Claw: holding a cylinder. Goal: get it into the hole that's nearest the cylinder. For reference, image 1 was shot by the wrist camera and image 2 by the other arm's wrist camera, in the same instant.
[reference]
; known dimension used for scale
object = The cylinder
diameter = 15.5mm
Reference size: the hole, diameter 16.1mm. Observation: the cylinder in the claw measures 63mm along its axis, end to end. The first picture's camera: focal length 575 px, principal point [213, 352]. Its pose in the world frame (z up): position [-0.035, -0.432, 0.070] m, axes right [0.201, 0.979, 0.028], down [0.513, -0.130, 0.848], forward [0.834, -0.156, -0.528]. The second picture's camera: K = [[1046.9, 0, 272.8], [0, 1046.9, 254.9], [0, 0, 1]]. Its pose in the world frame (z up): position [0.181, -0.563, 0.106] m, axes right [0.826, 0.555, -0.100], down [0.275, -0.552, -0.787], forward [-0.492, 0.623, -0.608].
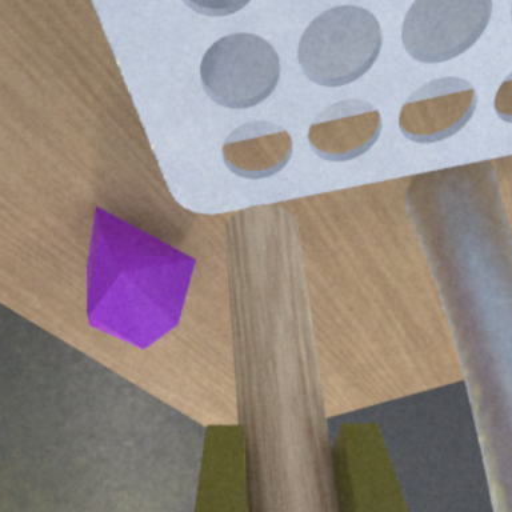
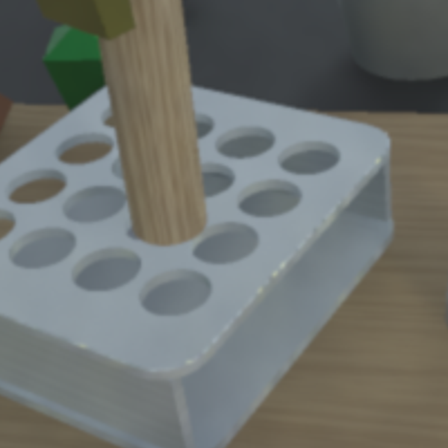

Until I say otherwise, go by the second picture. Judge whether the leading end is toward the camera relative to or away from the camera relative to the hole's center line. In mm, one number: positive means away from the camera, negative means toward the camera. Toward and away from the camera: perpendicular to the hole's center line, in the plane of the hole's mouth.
-3.2
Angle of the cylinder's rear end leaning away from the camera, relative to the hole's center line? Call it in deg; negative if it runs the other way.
-2
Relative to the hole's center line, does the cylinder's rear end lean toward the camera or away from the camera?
toward
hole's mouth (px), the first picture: [257, 151]
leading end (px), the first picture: [261, 229]
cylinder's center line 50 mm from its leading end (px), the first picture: [285, 454]
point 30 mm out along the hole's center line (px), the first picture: [267, 251]
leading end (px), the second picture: [169, 222]
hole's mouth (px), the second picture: [175, 292]
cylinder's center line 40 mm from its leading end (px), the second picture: [143, 46]
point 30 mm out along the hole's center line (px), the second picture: [152, 178]
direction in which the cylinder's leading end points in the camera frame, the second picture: [0.06, 0.77, 0.63]
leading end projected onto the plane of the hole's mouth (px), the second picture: [185, 299]
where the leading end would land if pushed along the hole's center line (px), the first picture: [254, 164]
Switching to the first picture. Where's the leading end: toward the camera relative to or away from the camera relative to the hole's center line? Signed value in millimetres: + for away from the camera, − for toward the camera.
+3.5
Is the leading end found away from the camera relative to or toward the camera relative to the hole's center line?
away
